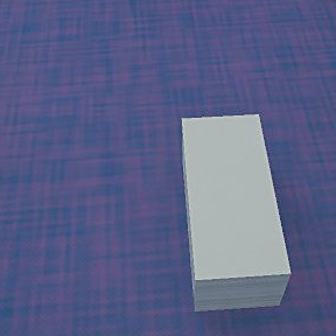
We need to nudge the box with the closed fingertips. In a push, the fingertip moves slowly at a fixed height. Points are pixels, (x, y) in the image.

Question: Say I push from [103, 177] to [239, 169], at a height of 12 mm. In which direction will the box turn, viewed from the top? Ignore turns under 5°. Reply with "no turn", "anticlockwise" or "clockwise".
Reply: clockwise

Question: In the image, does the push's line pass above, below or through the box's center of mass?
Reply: Above it

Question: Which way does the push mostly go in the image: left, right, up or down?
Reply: right
